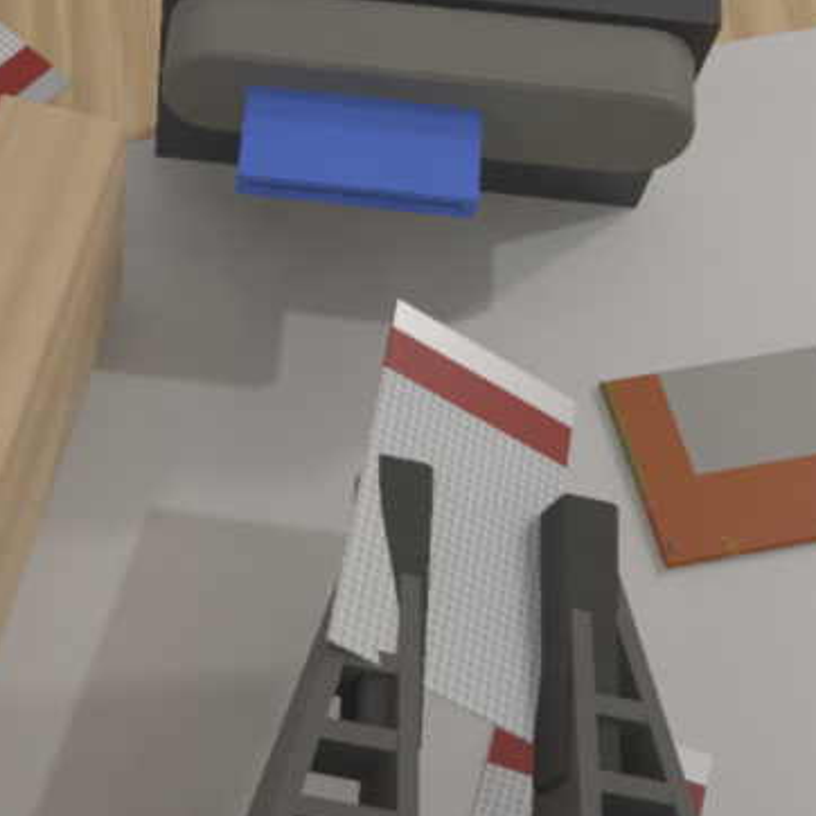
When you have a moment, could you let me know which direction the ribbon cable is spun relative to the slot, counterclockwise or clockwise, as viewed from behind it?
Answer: Clockwise

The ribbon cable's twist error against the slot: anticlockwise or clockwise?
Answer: The twist error is clockwise.

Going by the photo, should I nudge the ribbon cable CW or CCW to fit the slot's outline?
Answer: Nudge it 26° CCW.

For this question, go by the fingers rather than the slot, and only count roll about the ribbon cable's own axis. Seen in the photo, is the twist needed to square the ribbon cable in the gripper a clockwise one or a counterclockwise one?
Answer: It's a counterclockwise twist.

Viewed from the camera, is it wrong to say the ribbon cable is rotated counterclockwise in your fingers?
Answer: Yes

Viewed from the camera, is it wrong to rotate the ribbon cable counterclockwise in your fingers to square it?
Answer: No

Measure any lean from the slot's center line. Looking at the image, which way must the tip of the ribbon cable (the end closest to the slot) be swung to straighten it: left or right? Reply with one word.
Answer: left

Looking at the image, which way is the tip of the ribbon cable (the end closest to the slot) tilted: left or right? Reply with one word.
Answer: right

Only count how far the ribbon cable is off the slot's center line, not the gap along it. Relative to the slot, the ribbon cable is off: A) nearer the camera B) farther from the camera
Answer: B

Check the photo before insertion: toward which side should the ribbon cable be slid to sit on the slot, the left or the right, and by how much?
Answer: The left, 16.7 mm

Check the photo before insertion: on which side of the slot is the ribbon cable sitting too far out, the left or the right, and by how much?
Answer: The right, 16.7 mm

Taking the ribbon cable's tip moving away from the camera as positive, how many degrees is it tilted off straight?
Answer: 9°
